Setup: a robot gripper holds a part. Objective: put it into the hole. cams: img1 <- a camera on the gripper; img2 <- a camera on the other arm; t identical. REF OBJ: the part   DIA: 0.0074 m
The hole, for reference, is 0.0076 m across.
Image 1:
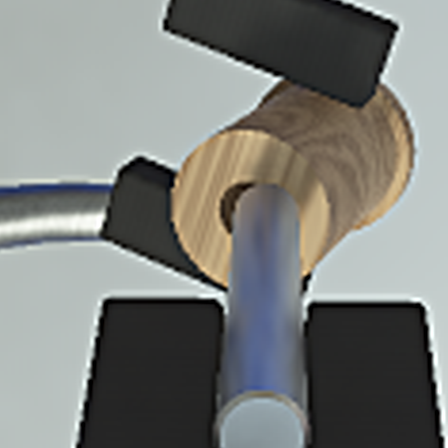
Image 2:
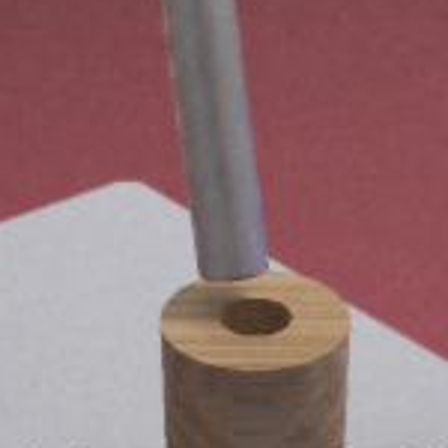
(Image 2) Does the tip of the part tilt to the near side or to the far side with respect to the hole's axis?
Near side
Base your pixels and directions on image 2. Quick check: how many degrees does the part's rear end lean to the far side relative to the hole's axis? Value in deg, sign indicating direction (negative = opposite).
19
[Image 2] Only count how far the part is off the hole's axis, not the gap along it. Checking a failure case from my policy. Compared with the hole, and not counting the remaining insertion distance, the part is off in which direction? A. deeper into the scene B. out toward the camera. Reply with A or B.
A
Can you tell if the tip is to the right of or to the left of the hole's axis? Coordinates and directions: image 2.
Left
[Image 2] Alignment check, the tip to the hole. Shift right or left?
Right
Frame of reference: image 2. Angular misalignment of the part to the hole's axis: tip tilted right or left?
Right
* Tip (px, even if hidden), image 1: (266, 213)
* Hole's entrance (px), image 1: (249, 212)
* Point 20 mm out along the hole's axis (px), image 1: (182, 265)
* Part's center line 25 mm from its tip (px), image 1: (264, 282)
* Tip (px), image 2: (234, 275)
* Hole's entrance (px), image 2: (255, 316)
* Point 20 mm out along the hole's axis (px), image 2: (255, 139)
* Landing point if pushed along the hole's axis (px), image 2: (234, 302)
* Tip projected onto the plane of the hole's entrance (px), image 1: (276, 205)
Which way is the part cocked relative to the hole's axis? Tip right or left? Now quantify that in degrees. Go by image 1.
Left, 20 degrees
